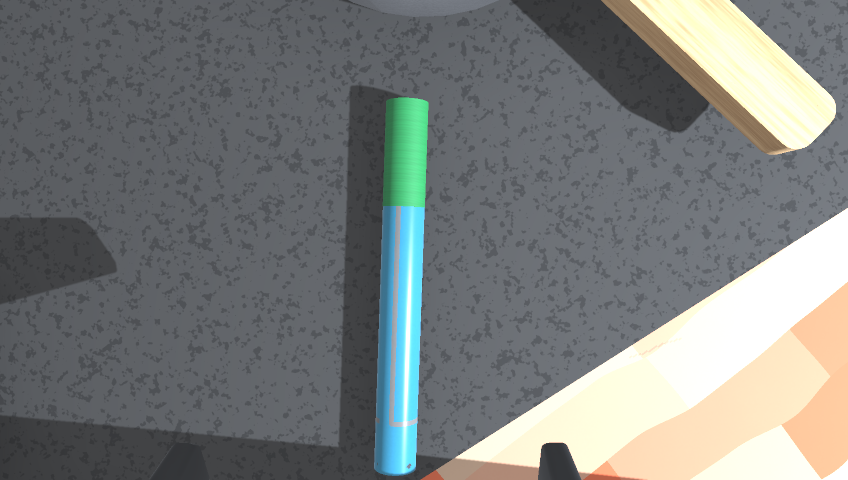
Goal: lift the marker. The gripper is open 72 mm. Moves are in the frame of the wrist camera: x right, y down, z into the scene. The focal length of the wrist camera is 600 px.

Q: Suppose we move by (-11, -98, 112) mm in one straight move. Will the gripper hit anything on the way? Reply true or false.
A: true

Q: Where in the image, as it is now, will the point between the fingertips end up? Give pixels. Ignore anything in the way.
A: (368, 114)

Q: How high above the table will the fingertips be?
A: -3 mm
